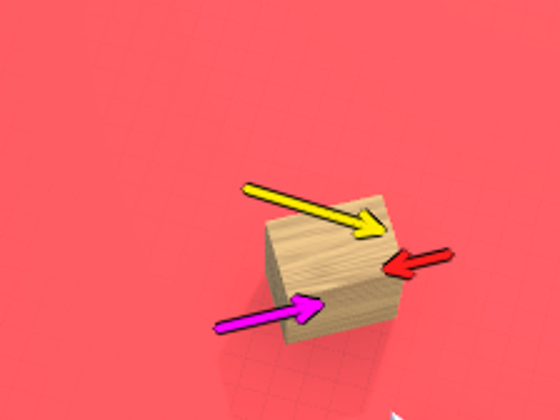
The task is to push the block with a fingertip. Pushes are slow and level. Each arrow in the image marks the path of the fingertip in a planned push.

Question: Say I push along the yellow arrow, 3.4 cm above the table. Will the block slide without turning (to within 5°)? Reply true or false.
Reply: false
